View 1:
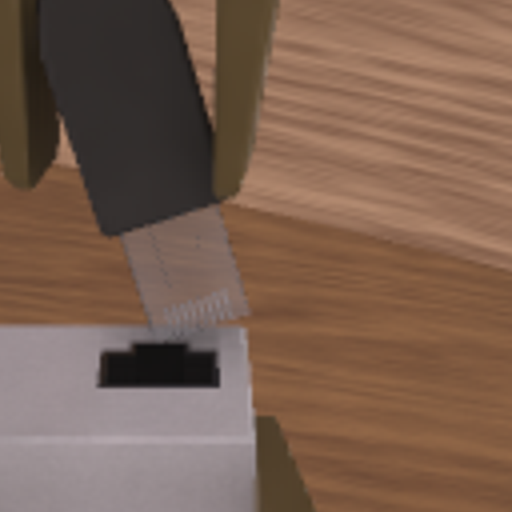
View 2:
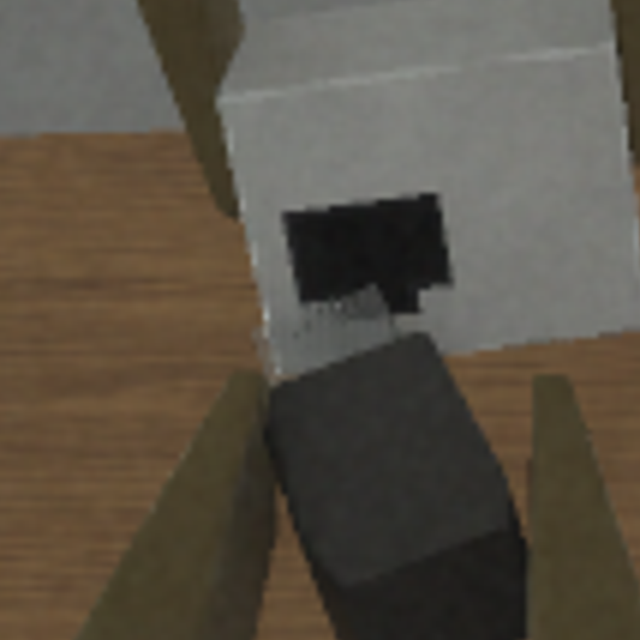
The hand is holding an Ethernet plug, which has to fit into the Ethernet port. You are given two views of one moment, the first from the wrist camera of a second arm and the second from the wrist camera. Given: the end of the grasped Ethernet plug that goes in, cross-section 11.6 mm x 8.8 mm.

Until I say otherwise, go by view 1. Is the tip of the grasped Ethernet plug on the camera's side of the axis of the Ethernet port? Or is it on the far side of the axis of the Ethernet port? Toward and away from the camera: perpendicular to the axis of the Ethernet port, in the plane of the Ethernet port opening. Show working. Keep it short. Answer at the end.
View 1: tip at [200, 319], Ethernet port at [159, 368]
View 2: tip at [323, 337], Ethernet port at [367, 249]
Let g be the gap along the axis, d the offset away from view 1's camera, and s the offset to the right in view 1
s ≈ 4.9 mm
In view 1 it looks 5.8 mm out along the axis: 0.88 g + 0.48 d - 0.01 s = 5.8
In view 2 it looks 8.3 mm out along the axis: 0.42 g + 0.85 d + 0.31 s = 8.3
Solving: g = 3.1 mm, d = 6.4 mm
Answer: Far side

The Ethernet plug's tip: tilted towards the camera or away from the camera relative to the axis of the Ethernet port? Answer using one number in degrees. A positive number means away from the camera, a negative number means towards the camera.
-3

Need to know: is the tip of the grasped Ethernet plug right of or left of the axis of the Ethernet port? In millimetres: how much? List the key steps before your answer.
Tip at [200, 319], Ethernet port at [159, 368]
Gap along the axis ≈ 3.2 mm
Pushed straight in, it lands at [200, 343]
Its miss has a component of 41.5 px right
Scale that way ≈ 8.49 px/mm
Offset = 41.5 / 8.49 = 4.9 mm
Answer: Right, 4.9 mm

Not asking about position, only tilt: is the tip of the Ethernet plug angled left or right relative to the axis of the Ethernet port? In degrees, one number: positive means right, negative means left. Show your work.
Tip at [200, 319]
30 mm back along its center line: [124, 82]
If it were straight, that would be at [201, 74]
The difference has a component of 77.3 px left
At about 9.08 px/mm, that's 77.3 / 9.08 = 8.5 mm
Its back end leans asin(8.5 / 30) = 16° that way, so its tip points right
Answer: 16

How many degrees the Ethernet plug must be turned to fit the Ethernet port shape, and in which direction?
7° clockwise

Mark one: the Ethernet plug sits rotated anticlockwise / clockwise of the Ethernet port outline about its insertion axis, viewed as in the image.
anticlockwise

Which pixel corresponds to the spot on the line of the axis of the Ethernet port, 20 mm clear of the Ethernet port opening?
[157, 206]

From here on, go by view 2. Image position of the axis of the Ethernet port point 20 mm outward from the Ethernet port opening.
[347, 357]

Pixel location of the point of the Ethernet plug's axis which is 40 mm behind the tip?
[434, 593]

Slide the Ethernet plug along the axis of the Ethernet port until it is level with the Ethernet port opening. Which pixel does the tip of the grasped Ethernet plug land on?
[326, 321]
